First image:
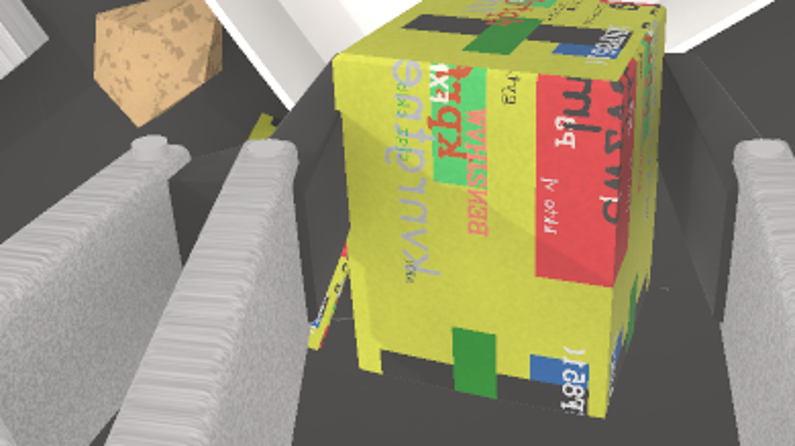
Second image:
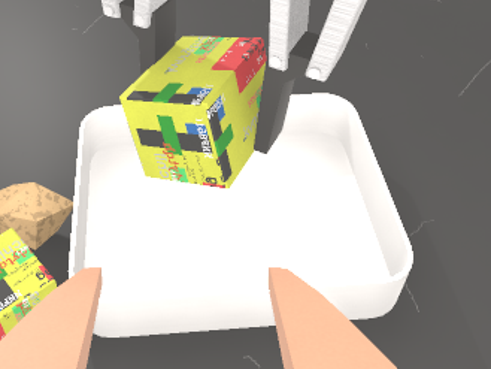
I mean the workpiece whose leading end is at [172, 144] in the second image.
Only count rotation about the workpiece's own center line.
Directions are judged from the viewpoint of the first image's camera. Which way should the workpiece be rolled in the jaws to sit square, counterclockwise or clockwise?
counterclockwise
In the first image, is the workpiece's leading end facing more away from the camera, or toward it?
away
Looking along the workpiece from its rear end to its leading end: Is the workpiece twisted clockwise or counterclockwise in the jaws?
clockwise
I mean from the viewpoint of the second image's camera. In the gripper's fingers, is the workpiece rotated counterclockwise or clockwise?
counterclockwise
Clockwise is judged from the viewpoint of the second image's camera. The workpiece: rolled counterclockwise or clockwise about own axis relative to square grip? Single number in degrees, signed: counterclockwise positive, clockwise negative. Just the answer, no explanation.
17
